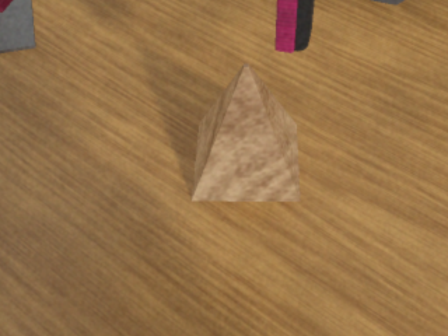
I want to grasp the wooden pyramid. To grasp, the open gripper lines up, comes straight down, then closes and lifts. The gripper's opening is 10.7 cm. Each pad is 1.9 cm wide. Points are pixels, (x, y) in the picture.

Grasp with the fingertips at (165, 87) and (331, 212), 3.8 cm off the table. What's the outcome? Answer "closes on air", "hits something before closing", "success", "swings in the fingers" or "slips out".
slips out
